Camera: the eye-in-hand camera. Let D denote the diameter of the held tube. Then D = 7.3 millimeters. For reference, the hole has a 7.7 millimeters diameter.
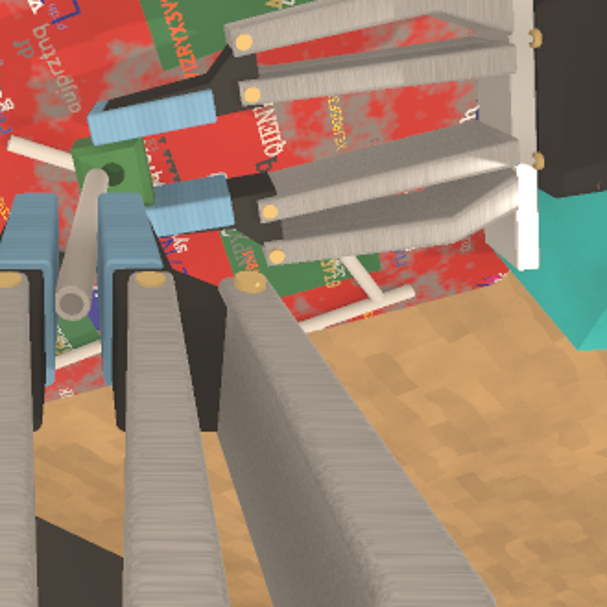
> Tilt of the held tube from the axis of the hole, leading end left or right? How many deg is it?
left, 1°
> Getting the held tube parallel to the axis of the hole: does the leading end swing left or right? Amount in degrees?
right, 1°
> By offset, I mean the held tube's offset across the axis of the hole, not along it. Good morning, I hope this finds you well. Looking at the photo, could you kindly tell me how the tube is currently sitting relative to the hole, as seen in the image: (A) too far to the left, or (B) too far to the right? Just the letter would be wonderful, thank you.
A
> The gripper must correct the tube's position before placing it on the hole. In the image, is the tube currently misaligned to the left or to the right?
To the left
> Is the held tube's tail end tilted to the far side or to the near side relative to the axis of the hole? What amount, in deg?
0°
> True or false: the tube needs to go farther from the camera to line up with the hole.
False
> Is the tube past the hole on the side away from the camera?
Yes
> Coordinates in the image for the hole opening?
x=112, y=174
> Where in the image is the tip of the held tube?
x=96, y=179
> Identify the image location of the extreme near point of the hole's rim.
x=115, y=163
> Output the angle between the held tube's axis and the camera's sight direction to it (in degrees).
17°
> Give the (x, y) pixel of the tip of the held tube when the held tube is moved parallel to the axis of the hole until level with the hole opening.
x=96, y=179
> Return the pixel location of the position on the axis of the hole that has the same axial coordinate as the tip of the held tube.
x=112, y=174
